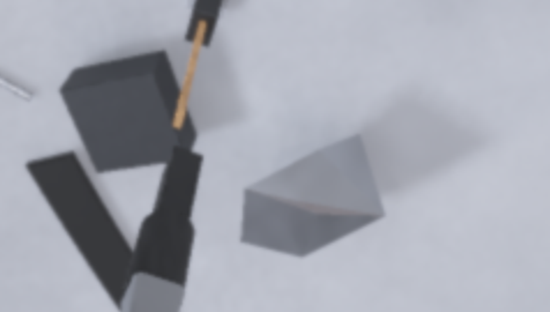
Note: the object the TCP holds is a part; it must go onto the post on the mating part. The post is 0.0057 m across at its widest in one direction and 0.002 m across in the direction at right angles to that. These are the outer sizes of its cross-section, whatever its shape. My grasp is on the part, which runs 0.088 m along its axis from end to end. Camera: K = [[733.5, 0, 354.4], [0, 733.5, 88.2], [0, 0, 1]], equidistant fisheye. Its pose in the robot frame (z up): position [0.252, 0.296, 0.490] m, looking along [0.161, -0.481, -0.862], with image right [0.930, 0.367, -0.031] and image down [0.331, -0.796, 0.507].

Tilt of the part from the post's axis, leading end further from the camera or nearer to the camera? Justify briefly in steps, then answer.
Leading end at (182, 164)
30 mm back along its center line: (162, 254)
If it were straight, that would be at (166, 247)
The difference has a component of 7.5 px further from the camera
At about 3.07 px/mm, that's 7.5 / 3.07 = 2.4 mm
Its tail end leans asin(2.4 / 30) = 5° that way, so its leading end points nearer to the camera
So: Nearer
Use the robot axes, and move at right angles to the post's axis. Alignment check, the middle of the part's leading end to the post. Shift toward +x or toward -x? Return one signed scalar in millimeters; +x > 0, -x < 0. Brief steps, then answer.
Move to the right ≈ -3.4 mm, along [0.99, 0.07, -0.10]
Move further from the camera ≈ -4.6 mm, along [0.07, -1.00, -0.01]
x: -3.4 × 0.99 + -4.6 × 0.07 = -3.7 mm
So: -3.7
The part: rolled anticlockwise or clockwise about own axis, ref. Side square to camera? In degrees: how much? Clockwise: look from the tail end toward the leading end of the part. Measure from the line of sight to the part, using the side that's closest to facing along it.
Clockwise, 9 deg
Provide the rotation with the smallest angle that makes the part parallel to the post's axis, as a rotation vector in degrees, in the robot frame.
[-5, 1, 0]
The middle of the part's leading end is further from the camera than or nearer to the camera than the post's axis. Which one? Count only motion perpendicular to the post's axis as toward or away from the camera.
Further
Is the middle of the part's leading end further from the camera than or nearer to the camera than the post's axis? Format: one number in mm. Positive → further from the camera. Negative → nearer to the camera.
4.6
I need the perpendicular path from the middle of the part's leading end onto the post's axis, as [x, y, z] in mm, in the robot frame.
[-3.7, 4.4, 0.4]
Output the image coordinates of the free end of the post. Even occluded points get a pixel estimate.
(179, 118)
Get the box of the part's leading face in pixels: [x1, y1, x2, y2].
[161, 143, 204, 183]
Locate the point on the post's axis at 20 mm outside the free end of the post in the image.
(168, 166)
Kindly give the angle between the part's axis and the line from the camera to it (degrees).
44 deg
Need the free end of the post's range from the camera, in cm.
19.5 cm
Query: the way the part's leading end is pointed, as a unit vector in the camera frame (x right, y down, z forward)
[-0.02, -0.60, 0.80]
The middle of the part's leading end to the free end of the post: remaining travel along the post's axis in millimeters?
12.4 mm
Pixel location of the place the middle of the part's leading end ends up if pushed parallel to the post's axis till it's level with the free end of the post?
(188, 135)
